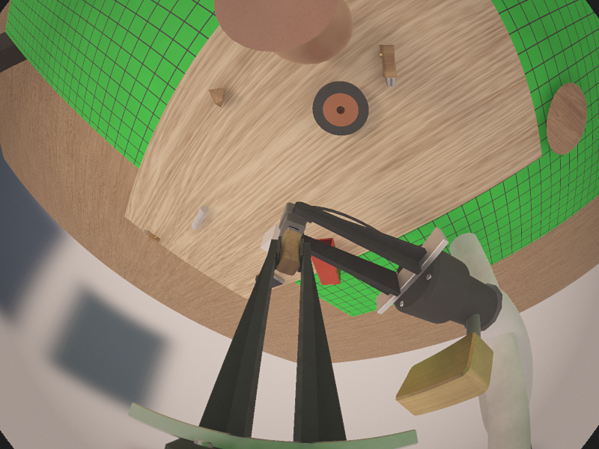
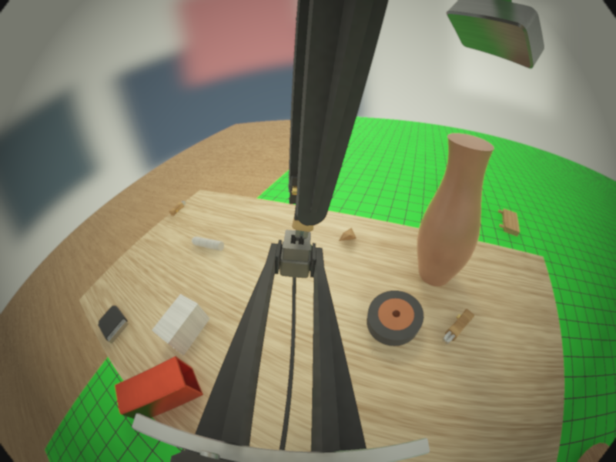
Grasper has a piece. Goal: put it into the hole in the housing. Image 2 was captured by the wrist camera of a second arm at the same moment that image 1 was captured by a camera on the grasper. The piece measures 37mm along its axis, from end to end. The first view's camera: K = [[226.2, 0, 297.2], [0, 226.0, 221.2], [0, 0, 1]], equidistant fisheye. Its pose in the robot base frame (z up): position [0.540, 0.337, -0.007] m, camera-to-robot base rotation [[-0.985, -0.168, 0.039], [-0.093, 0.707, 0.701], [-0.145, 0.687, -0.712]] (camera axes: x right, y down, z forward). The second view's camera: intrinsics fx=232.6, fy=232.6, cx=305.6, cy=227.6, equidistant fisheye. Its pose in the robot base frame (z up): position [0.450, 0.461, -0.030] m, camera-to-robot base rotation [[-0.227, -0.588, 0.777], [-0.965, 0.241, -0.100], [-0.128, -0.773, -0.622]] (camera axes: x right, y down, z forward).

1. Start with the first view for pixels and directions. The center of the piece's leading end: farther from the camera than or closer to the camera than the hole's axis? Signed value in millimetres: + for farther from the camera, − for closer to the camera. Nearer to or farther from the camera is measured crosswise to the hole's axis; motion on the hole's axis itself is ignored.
-2.2
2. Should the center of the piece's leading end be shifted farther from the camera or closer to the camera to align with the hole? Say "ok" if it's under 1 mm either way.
Farther
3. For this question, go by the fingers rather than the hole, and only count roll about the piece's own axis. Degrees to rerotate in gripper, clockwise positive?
-18°
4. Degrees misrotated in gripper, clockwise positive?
+18°
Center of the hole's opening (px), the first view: [292, 231]
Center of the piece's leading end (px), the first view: [291, 230]
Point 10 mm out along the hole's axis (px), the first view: [291, 240]
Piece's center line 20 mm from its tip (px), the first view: [290, 248]
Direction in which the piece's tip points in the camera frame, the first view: [0.03, -0.51, 0.86]
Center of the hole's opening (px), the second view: [297, 239]
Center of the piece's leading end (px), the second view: [301, 235]
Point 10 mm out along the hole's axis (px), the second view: [298, 225]
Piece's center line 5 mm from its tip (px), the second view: [302, 228]
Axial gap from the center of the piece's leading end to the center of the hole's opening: 2.3 mm
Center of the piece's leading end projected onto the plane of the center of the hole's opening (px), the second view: [301, 238]
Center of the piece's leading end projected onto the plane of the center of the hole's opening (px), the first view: [292, 228]
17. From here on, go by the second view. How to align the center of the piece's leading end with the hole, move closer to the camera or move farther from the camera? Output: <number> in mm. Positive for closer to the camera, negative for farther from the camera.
1.0
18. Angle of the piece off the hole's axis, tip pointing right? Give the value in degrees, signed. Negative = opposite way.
-2
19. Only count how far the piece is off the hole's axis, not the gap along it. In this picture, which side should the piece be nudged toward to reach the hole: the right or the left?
It should be nudged toward the left.
